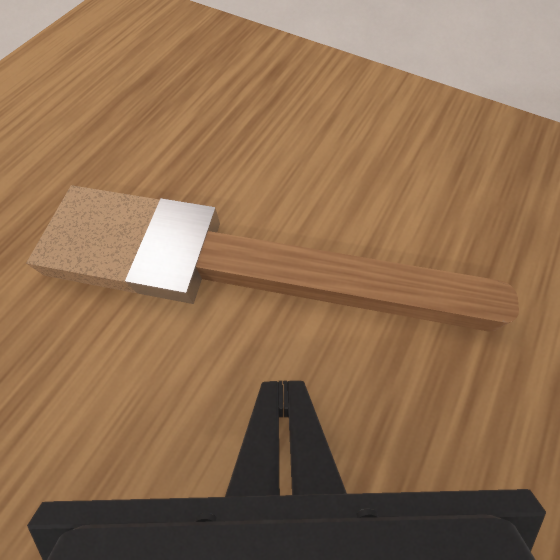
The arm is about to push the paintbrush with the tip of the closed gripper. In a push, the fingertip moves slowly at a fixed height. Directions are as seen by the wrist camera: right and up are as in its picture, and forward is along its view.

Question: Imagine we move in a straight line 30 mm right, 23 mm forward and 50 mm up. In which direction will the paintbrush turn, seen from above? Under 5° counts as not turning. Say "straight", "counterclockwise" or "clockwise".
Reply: counterclockwise
